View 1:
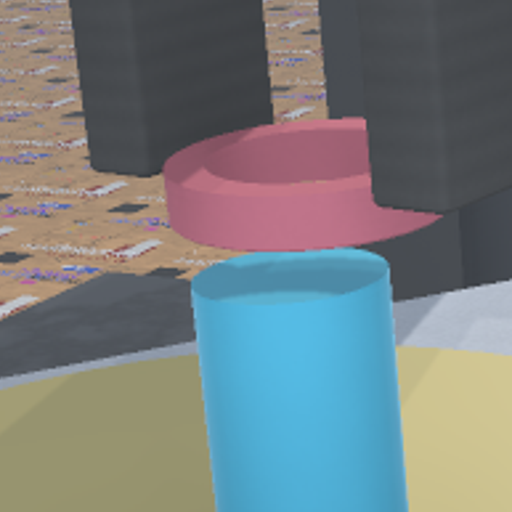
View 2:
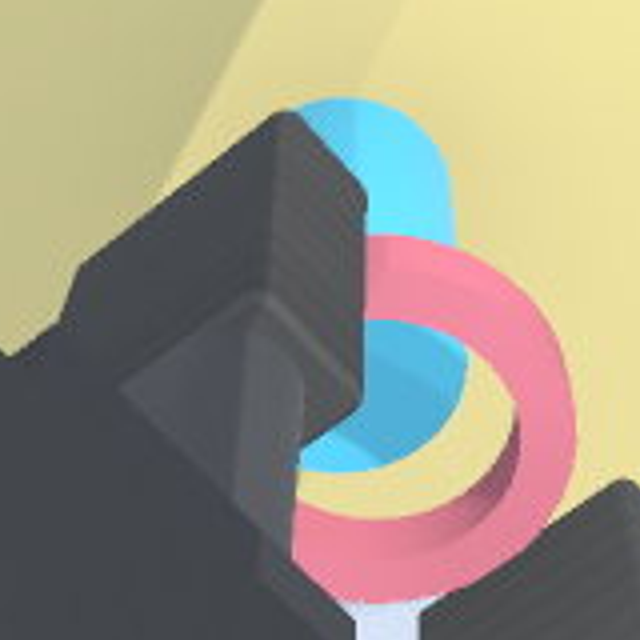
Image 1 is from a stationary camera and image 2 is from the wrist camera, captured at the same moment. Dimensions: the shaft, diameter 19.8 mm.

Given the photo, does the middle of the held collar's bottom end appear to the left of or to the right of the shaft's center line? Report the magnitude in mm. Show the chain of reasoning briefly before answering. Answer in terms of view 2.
Leading end at (375, 405), shaft at (337, 363)
Gap along the axis ≈ 6.4 mm
Pushed straight on, it lands at (375, 364)
Its miss has a component of 38.0 px right
Scale that way ≈ 13.12 px/mm
Offset = 38.0 / 13.12 = 2.9 mm
=> 2.9 mm right
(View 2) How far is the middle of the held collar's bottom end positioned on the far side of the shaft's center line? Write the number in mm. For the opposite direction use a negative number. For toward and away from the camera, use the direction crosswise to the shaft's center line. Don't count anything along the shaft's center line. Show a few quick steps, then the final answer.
View 2: leading end at (375, 405), shaft at (337, 363)
View 1: leading end at (312, 208), shaft at (289, 274)
Let g be the gap along the axis, d the offset away from view 2's camera, and s the offset to the right in view 2
s ≈ 2.9 mm
In view 2 it looks 3.0 mm out along the axis: 0.47 g + 0.88 d - 0.02 s = 3.0
In view 1 it looks 6.2 mm out along the axis: 0.96 g - 0.28 d + 0.03 s = 6.2
Solving: g = 6.4 mm, d = 0.1 mm
=> 0.1
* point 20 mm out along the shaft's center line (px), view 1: (270, 75)
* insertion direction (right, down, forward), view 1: [0.09, 0.94, 0.33]
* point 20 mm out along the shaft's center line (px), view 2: (331, 504)
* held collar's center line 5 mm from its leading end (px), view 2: (375, 441)
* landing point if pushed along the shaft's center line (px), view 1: (318, 270)
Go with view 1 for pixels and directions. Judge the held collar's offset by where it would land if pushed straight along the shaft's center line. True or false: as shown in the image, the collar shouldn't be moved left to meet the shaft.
False
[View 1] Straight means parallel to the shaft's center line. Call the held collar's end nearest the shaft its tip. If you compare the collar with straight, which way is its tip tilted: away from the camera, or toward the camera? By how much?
Away from the camera, 2 degrees
